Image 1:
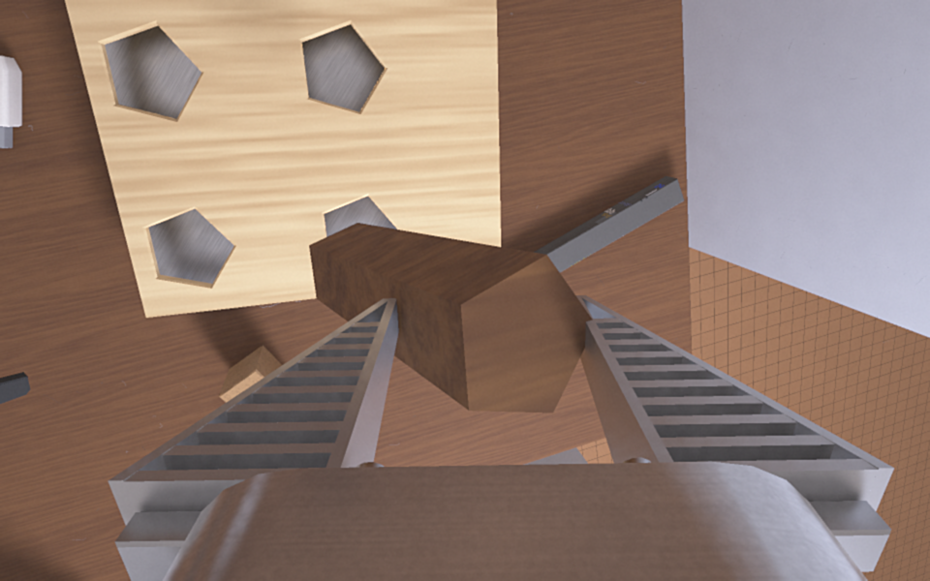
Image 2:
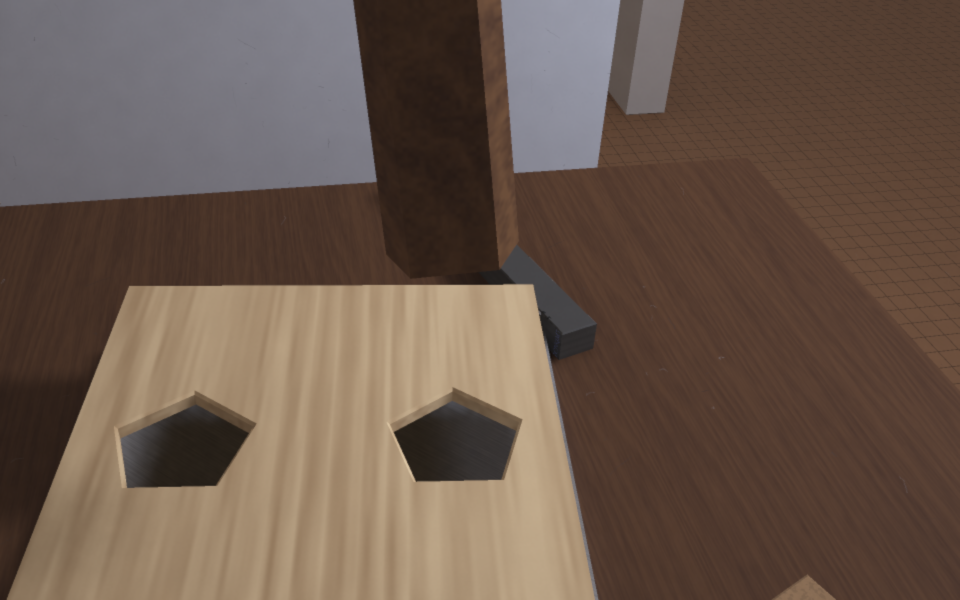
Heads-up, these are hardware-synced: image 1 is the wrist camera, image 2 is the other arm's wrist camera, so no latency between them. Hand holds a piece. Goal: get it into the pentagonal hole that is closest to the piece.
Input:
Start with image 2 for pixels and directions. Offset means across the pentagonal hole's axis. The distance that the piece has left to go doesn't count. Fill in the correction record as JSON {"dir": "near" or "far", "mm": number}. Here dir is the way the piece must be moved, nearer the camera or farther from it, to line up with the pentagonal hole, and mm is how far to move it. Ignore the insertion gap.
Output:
{"dir": "far", "mm": 8.4}
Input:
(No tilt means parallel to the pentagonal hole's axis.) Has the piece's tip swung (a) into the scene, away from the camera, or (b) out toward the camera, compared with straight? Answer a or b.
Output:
b
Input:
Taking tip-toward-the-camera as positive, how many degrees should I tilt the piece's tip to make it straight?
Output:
-15 degrees
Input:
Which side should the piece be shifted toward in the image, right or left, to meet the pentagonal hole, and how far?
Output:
Right, 2.9 mm
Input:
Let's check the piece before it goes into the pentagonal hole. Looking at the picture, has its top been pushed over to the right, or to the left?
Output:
Left
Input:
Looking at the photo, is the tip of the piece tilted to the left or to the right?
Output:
To the right.
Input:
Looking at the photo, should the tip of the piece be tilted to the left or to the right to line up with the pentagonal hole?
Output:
To the left.
